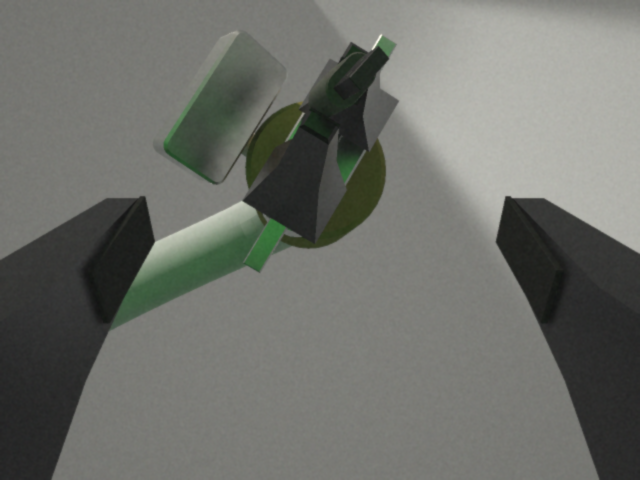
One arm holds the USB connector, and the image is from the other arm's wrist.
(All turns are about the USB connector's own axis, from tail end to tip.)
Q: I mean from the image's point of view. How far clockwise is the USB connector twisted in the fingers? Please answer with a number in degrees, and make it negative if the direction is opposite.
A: 11
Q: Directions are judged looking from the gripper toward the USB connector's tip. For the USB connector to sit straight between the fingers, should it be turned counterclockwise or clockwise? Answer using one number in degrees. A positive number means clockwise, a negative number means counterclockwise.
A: 11
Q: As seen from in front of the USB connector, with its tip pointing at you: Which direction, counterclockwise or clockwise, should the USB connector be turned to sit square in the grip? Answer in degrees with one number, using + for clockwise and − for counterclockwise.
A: -11
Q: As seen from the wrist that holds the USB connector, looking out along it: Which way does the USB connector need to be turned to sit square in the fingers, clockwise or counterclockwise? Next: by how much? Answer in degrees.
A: 11 degrees clockwise
